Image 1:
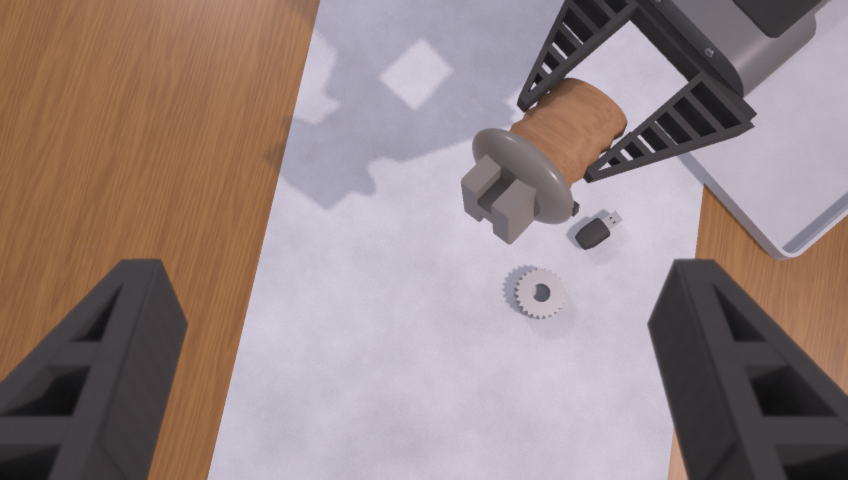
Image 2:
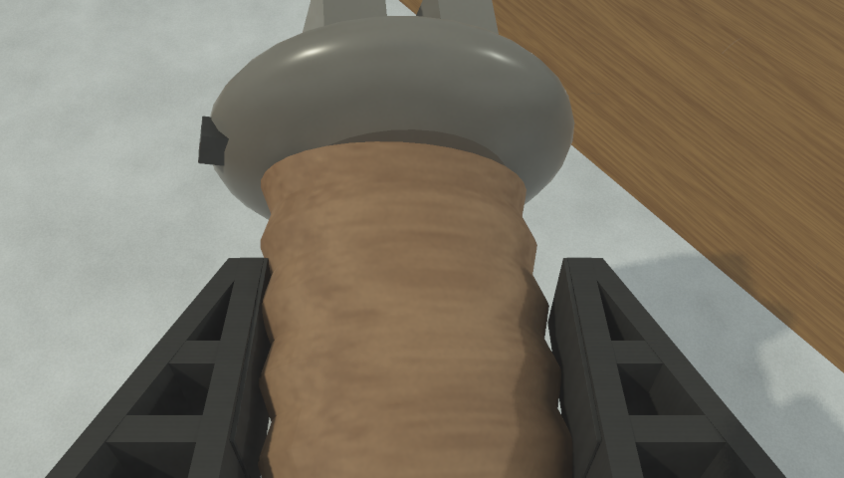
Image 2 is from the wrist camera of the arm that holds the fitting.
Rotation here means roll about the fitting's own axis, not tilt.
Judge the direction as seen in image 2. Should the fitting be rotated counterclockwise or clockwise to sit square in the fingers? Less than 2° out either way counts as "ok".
counterclockwise

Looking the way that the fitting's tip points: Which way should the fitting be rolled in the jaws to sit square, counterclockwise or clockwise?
counterclockwise

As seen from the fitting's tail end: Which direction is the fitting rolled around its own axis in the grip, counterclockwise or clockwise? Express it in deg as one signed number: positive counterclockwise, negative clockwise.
-19

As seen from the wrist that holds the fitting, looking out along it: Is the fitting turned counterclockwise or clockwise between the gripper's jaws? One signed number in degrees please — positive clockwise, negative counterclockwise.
19
